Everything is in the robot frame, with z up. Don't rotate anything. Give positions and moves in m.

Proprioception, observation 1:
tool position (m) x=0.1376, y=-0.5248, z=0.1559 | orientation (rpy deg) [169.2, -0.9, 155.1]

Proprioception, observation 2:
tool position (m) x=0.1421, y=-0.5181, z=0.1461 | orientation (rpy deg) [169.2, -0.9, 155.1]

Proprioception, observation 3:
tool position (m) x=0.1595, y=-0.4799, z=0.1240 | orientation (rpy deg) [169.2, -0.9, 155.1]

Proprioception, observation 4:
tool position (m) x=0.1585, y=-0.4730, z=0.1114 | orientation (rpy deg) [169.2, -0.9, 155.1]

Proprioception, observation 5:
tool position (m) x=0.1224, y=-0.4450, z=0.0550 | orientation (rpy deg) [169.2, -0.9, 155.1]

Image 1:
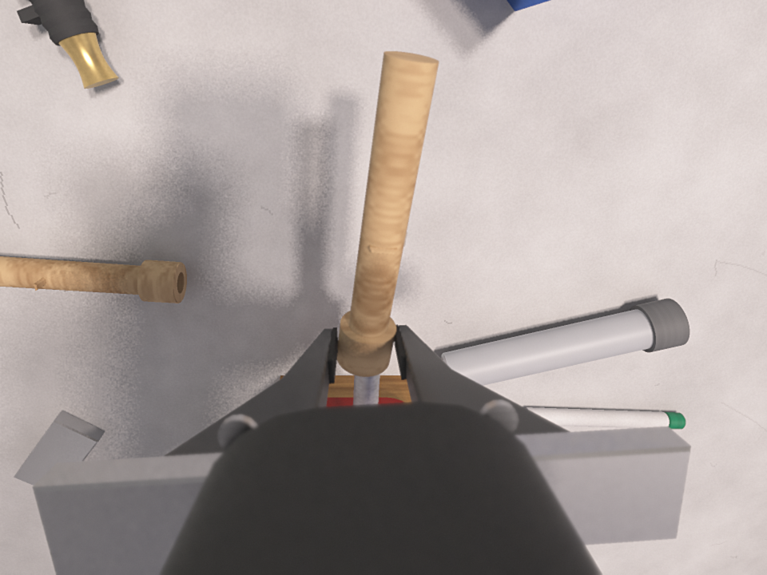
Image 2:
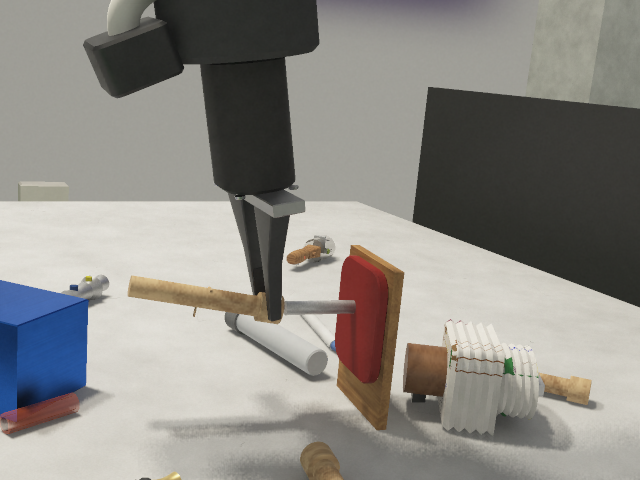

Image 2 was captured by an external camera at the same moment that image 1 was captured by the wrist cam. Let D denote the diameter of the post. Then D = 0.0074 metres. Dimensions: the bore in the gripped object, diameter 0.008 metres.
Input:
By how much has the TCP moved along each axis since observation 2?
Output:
x=-0.0197, y=0.0731, z=-0.0911
